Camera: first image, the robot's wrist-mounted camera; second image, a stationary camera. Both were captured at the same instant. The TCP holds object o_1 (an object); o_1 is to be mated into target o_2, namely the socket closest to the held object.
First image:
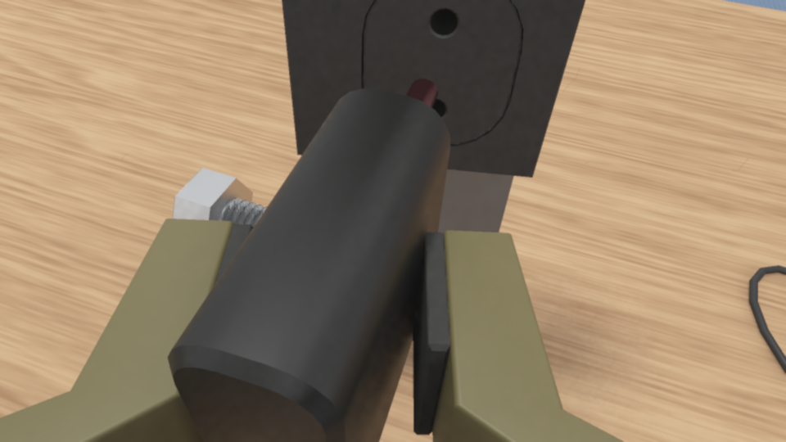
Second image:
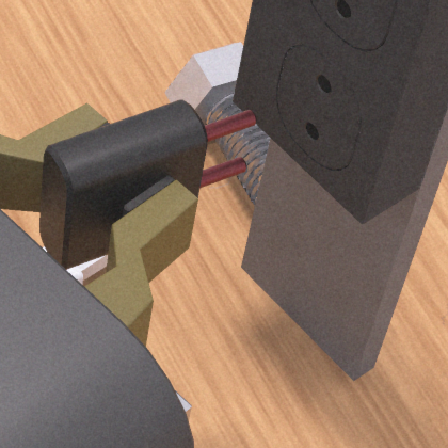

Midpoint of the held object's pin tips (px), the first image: x=420, y=138
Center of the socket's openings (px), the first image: x=438, y=69
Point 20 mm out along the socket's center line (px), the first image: x=433, y=131
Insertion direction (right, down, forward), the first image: [0.10, -0.71, 0.70]
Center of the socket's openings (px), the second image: x=317, y=108
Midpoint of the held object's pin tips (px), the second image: x=248, y=140
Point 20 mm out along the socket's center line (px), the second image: x=260, y=142
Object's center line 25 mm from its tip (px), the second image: x=163, y=171
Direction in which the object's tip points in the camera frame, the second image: [0.91, -0.33, 0.26]
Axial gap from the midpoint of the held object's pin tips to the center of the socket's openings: 22.5 mm
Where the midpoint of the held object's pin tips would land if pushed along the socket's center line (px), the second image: x=312, y=103
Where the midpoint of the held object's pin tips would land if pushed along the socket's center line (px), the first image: x=427, y=68

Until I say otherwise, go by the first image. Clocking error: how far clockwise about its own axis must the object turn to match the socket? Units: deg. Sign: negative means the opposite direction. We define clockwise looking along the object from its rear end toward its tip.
0

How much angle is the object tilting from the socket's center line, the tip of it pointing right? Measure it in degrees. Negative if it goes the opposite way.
12

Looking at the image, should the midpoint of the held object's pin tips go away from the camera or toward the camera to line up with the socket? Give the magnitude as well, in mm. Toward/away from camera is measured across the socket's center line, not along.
Away, 0.2 mm

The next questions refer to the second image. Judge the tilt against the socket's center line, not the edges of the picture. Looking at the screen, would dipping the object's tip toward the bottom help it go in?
No

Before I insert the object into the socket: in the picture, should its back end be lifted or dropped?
Dropped
